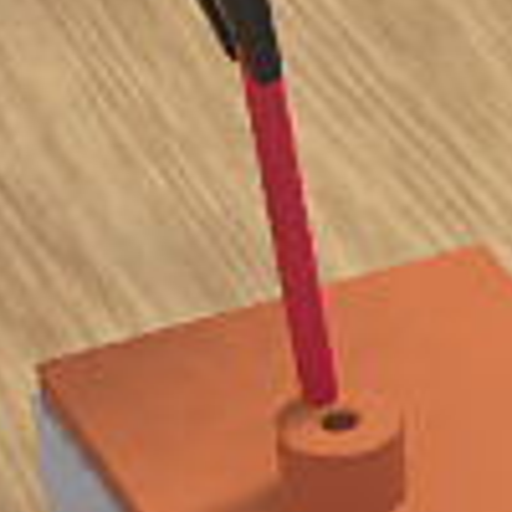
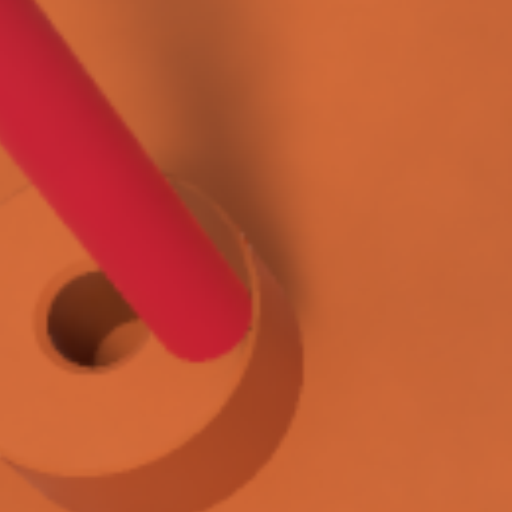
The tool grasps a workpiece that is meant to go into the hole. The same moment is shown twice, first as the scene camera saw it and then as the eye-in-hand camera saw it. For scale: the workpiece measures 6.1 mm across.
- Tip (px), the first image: [320, 394]
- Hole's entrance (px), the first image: [338, 418]
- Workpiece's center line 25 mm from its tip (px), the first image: [298, 273]
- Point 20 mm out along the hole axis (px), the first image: [330, 312]
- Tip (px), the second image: [204, 316]
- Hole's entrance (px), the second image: [94, 315]
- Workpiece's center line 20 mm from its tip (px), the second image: [99, 180]
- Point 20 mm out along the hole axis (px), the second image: [4, 217]
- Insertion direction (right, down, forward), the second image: [0.00, 0.35, 0.94]
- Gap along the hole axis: 1 mm
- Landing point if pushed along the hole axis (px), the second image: [206, 319]
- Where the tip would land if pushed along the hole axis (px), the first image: [320, 397]
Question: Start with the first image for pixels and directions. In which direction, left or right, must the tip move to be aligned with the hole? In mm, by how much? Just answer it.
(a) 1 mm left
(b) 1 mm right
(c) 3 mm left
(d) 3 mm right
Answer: d
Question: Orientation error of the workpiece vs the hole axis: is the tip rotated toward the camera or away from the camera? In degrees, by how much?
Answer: 7.1° away
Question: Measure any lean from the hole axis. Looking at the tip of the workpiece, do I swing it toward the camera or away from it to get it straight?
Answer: Toward
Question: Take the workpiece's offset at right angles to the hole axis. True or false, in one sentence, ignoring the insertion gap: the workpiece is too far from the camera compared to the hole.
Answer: True, it is too far from the camera.
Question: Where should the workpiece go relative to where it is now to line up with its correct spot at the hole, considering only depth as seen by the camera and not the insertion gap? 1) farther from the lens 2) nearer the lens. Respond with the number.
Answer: 2
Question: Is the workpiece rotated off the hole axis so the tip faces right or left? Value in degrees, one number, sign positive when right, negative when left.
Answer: +4.2
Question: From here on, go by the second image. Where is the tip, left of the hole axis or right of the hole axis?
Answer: Right
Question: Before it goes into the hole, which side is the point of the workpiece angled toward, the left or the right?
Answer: It's angled toward the right.
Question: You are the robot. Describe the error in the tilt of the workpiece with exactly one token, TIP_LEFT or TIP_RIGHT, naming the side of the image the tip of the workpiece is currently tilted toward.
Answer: TIP_RIGHT
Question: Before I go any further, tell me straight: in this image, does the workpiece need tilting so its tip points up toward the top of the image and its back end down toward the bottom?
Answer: Yes
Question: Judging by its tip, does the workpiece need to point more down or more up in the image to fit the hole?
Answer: up
